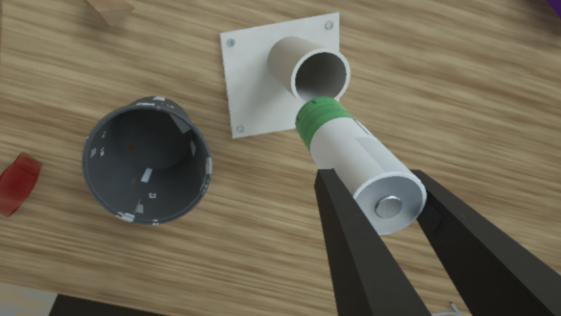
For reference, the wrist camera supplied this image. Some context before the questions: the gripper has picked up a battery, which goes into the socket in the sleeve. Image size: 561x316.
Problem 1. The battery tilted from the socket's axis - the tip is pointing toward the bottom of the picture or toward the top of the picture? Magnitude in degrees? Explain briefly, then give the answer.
Tip at (319, 120)
50 mm back along its center line: (361, 173)
If it were straight, that would be at (366, 163)
The difference has a component of 9.8 px toward the bottom of the picture
At about 2.93 px/mm, that's 9.8 / 2.93 = 3.3 mm
Its tail end leans asin(3.3 / 50) = 4° that way, so its tip points toward the top of the picture
So: 4° up
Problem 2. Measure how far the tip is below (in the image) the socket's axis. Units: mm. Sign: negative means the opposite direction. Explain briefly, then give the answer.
Tip at (319, 120), socket at (320, 78)
Gap along the axis ≈ 3.5 mm
Pushed straight in, it lands at (316, 117)
Its miss has a component of 39.3 px toward the bottom of the picture
Scale that way ≈ 2.34 px/mm
Offset = 39.3 / 2.34 = 16.8 mm
So: 16.8
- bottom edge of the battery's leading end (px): (315, 142)
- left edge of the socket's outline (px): (294, 78)
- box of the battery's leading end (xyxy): [295, 96, 343, 142]
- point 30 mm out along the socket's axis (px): (346, 94)
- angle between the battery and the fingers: 6°
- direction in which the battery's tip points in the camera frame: [0.02, -0.50, 0.86]
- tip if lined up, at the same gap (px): (323, 80)
